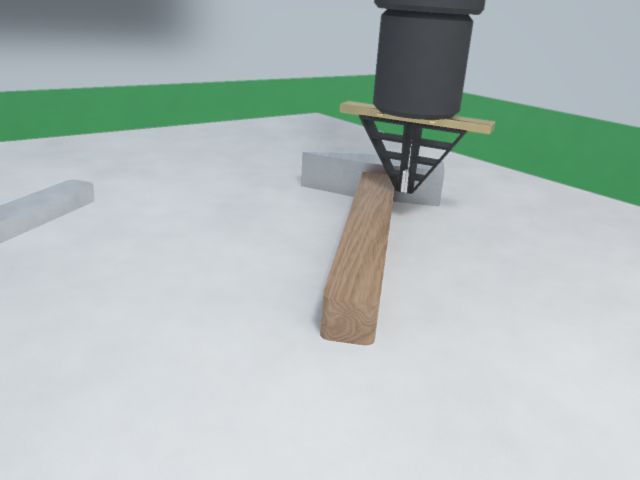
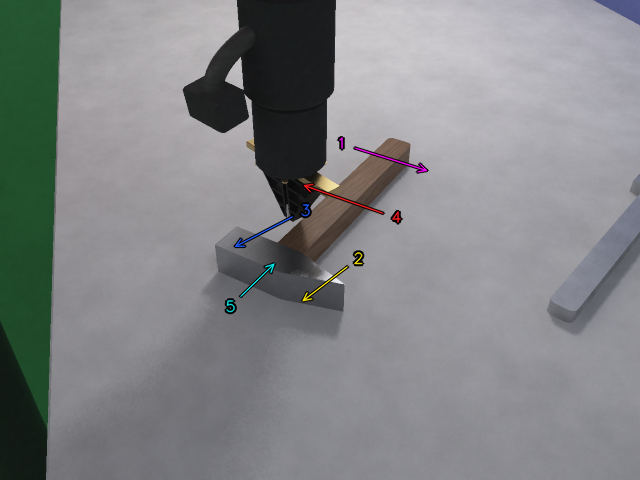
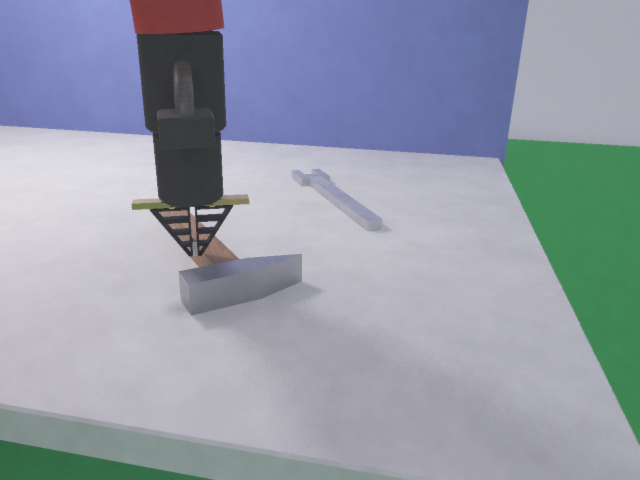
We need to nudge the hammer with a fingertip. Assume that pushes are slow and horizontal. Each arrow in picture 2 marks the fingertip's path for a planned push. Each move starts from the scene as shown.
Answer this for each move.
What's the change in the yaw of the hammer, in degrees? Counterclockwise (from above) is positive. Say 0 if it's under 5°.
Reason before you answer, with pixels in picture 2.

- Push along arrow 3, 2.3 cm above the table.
Center of mass: (281, 259)
Path: (292, 216) to (235, 246)
Looking along the push, its line passes 2.9 cm right of the center of mass.
Pushing on the right turns it counterclockwise.
Answer: 22

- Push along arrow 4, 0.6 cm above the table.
Center of mass: (281, 259)
Path: (382, 213) to (304, 185)
Looking along the push, its line passes 11.0 cm right of the center of mass.
Pushing on the right turns it counterclockwise.
Answer: 35
